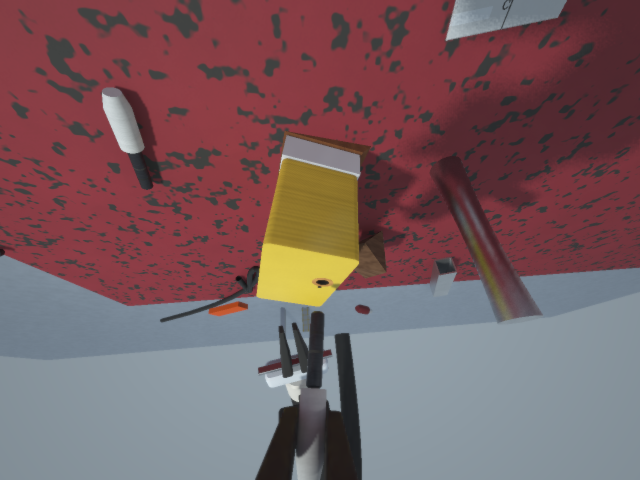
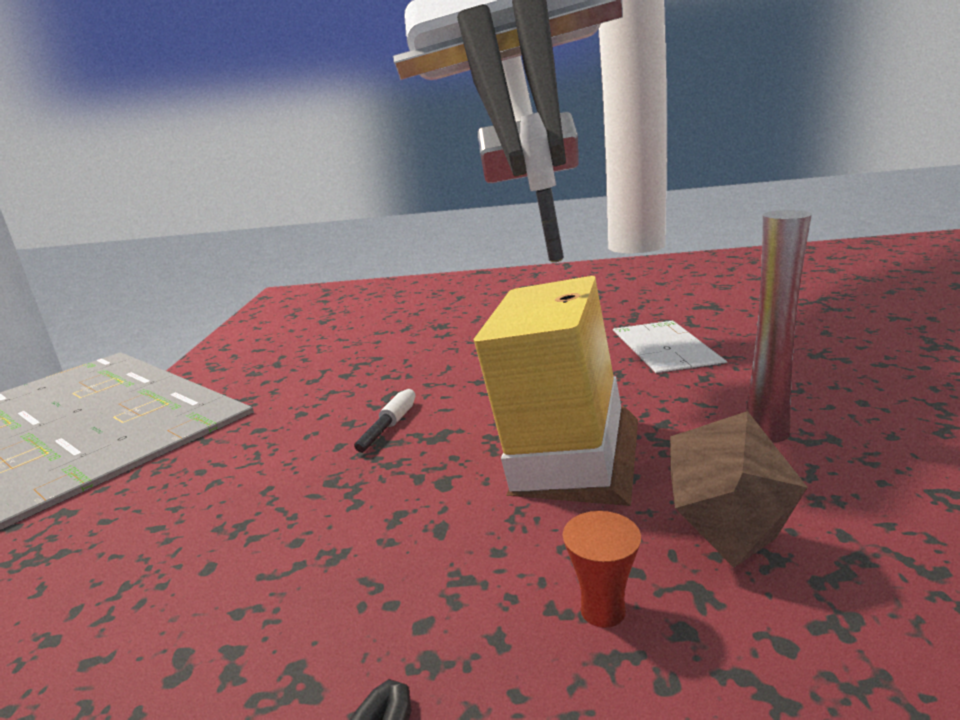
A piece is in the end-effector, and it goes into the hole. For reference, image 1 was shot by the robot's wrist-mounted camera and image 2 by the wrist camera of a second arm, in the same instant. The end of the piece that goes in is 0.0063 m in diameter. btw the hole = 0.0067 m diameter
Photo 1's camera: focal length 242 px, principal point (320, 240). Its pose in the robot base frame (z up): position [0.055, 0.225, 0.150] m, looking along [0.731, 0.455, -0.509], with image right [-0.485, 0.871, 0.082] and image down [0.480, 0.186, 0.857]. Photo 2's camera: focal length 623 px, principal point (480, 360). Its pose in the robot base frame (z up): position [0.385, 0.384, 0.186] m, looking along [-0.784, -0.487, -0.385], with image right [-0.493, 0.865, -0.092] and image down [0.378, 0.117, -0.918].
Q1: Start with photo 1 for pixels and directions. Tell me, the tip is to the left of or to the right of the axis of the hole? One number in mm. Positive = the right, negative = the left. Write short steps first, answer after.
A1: Tip at (317, 312), hole at (322, 282)
Gap along the axis ≈ 15.7 mm
Pushed straight in, it lands at (320, 280)
Its miss has a component of 2.5 px to the left
Scale that way ≈ 2.01 px/mm
Offset = 2.5 / 2.01 = 1.2 mm
Answer: -1.2
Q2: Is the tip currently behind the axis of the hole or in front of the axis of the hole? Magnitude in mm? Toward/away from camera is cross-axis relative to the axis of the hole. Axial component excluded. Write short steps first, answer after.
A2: Photo 1: tip at (317, 312), hole at (322, 282)
Photo 2: tip at (556, 261), hole at (567, 297)
Let g be the gap along the axis, d the offset away from photo 1's camera, and s the offset to the right in photo 1
s ≈ -1.2 mm
In photo 1 it looks 13.7 mm out along the axis: 0.92 g + 0.39 d = 13.7
In photo 2 it looks 15.6 mm out along the axis: 0.96 g - 0.28 d + 0.01 s = 15.6
Solving: g = 15.7 mm, d = -1.9 mm
Answer: 1.9 mm in front
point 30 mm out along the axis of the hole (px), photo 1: (318, 346)
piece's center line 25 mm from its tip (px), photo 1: (314, 374)
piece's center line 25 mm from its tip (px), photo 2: (545, 200)
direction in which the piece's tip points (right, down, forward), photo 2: [0.22, 0.91, 0.34]
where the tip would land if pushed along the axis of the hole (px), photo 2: (564, 297)
